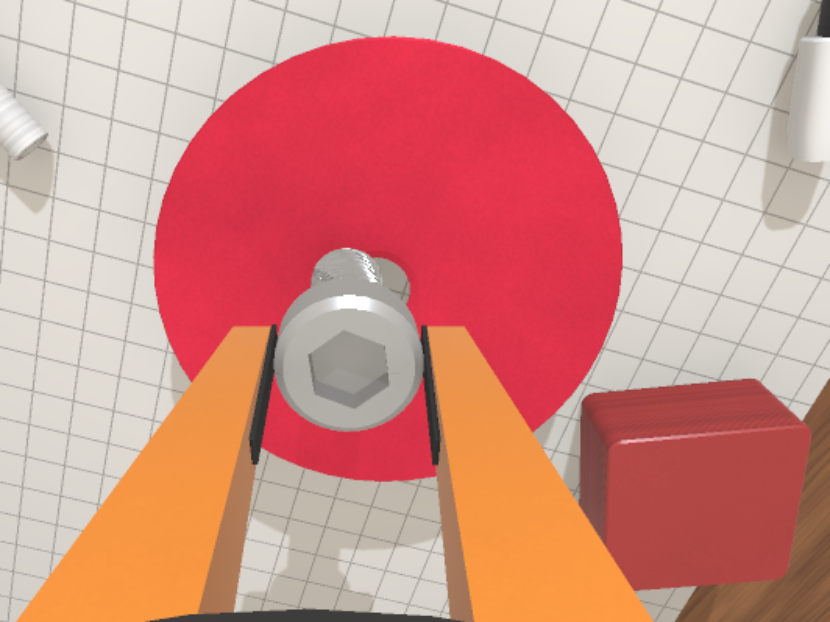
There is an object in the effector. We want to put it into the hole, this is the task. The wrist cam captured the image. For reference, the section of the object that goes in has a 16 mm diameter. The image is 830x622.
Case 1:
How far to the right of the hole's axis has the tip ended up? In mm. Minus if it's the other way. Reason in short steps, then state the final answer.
Tip at (346, 281), hole at (375, 292)
Gap along the axis ≈ 7.6 mm
Pushed straight in, it lands at (347, 270)
Its miss has a component of 28.2 px to the left
Scale that way ≈ 4.29 px/mm
Offset = 28.2 / 4.29 = 6.6 mm
Answer: -6.6
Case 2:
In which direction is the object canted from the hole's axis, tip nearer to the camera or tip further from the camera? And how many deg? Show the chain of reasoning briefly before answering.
Tip at (346, 281)
30 mm back along its center line: (348, 332)
If it were straight, that would be at (342, 336)
The difference has a component of 3.5 px nearer to the camera
At about 4.97 px/mm, that's 3.5 / 4.97 = 0.7 mm
Its rear end leans asin(0.7 / 30) = 1° that way, so its tip points further from the camera
Answer: further, 1°
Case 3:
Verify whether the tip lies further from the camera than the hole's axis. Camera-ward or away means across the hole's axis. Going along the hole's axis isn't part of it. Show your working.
Tip at (346, 281), hole at (375, 292)
Gap along the axis ≈ 7.6 mm
Pushed straight in, it lands at (347, 270)
Its miss has a component of 22.1 px nearer to the camera
Scale that way ≈ 4.05 px/mm
Offset = 22.1 / 4.05 = 5.5 mm
Answer: no
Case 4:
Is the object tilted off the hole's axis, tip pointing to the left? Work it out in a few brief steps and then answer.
Tip at (346, 281)
30 mm back along its center line: (348, 332)
If it were straight, that would be at (342, 336)
The difference has a component of 5.7 px to the right
At about 5.45 px/mm, that's 5.7 / 5.45 = 1.0 mm
Its rear end leans asin(1.0 / 30) = 2° that way, so its tip points to the left
Answer: yes
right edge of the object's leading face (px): (379, 281)
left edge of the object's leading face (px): (313, 280)
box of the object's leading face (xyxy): [313, 249, 379, 311]
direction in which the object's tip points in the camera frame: [-0.03, -0.40, 0.92]
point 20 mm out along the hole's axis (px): (376, 326)
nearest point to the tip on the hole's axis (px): (375, 304)
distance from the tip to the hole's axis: 8.5 mm
